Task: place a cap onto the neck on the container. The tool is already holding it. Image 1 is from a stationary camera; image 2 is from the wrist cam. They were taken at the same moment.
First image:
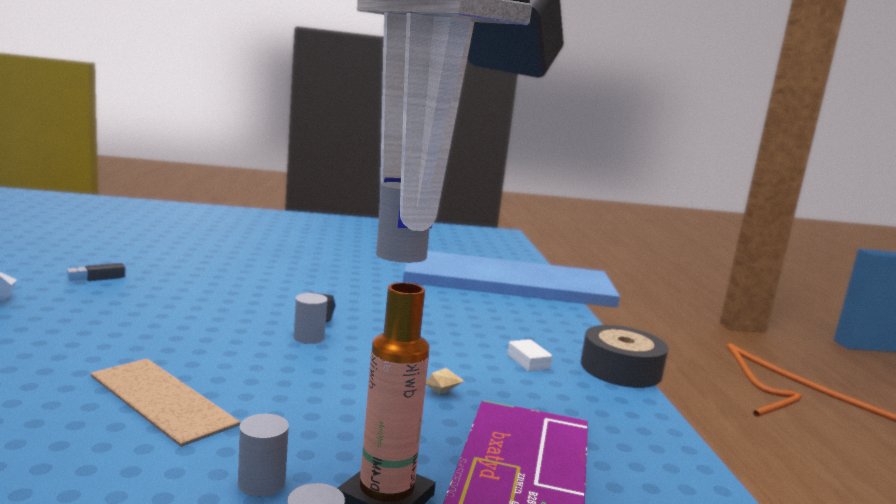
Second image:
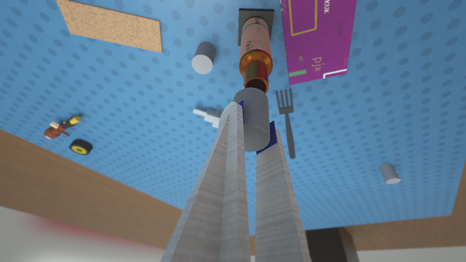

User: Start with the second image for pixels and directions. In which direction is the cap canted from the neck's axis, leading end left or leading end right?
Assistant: Right
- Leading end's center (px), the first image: (401, 256)
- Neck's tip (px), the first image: (406, 288)
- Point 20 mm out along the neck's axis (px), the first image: (411, 239)
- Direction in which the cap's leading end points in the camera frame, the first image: [-0.10, 0.97, 0.22]
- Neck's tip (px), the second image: (256, 88)
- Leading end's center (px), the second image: (250, 102)
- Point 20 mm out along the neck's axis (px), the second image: (256, 110)
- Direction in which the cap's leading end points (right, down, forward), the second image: [0.10, -0.73, 0.68]
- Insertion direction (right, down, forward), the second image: [0.07, -0.75, 0.66]
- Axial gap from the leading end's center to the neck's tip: 0.0124 m
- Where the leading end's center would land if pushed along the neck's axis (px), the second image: (250, 89)
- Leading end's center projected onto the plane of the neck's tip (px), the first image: (398, 286)
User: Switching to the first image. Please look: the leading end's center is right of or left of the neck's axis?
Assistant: Left
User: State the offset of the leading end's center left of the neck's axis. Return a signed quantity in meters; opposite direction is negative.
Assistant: +0.0032
